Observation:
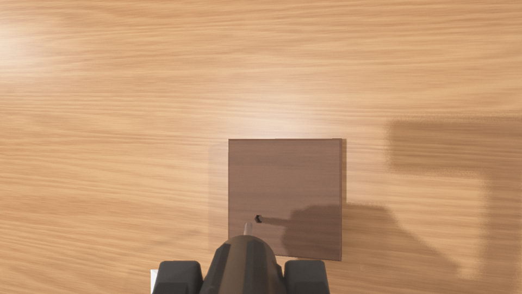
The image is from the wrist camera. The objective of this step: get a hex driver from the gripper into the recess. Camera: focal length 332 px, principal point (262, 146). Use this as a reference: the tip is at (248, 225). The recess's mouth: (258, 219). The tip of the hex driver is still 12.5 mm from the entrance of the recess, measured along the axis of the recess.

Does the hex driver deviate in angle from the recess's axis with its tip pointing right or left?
left
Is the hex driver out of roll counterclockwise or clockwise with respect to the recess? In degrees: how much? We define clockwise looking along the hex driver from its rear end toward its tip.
Unclear from this view: probably between 14 degrees clockwise and 21 degrees counterclockwise. A closer look or another angle would help.
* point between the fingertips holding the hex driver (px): (243, 281)
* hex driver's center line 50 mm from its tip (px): (245, 265)
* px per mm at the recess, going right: 2.0
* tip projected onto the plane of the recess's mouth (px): (256, 219)
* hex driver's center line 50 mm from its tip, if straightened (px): (200, 262)
